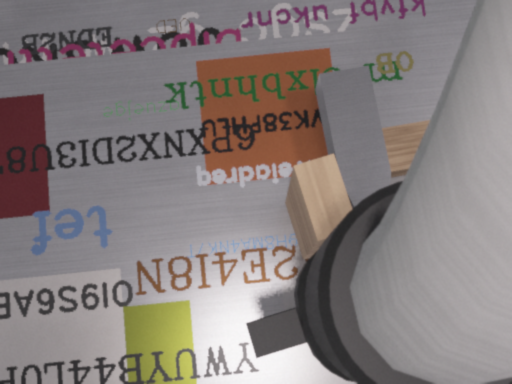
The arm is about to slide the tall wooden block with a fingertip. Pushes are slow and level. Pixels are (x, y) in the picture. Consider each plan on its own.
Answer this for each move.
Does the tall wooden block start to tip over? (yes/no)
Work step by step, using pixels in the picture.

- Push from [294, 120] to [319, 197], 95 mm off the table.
Center of mass: [316, 213]
The push is 95 mm up, and the edge of the base is 19 mm past the center of mass.
Tipping takes table friction over about 0.2, and most tables have more.
Answer: yes

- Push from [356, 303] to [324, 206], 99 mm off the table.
Center of mass: [316, 213]
The push is 99 mm up, and the edge of the base is 19 mm past the center of mass.
Tipping takes table friction over about 0.2, and most tables have more.
Answer: yes
